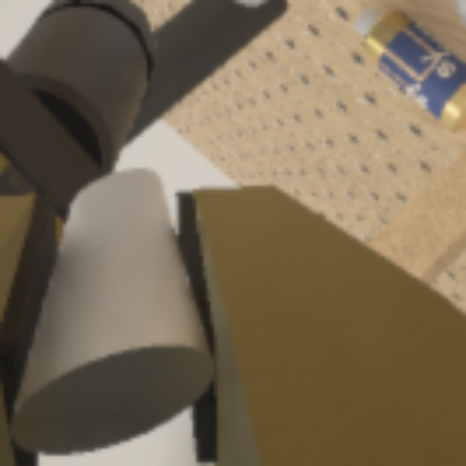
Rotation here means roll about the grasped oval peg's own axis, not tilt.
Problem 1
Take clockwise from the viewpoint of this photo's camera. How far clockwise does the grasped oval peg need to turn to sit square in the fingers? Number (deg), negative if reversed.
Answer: 19

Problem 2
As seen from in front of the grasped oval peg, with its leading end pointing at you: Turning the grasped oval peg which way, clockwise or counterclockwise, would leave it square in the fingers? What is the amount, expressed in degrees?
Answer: counterclockwise, 19°
